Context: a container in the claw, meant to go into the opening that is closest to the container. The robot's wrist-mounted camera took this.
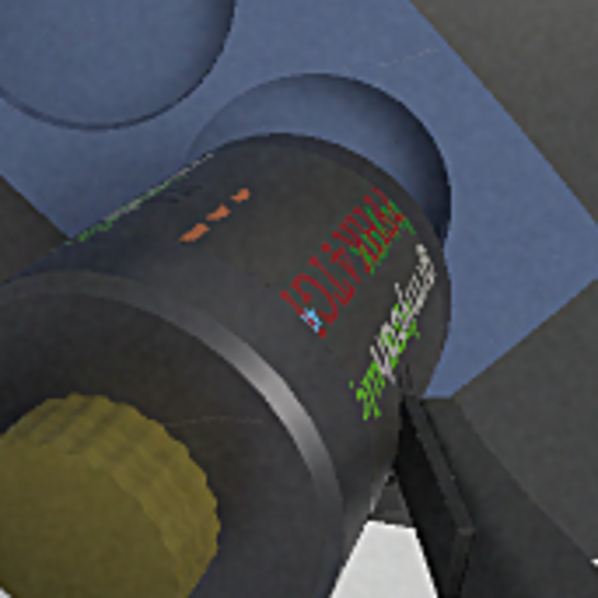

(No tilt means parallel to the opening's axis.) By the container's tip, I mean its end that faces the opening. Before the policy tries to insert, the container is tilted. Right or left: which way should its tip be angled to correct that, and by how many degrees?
Left, 20 degrees

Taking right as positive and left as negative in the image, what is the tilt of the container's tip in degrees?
20°
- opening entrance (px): (314, 211)
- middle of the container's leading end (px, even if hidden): (295, 287)
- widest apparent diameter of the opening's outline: 276 px
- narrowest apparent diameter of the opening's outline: 261 px
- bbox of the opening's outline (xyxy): [176, 74, 451, 335]
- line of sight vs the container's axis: 30°
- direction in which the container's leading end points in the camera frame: [0.45, -0.38, 0.81]

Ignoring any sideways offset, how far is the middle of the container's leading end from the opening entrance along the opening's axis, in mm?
Hard to tell from this far: about 29 to 53 mm. A closer look would settle it.
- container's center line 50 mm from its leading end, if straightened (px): (305, 424)
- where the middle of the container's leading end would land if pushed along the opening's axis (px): (289, 212)
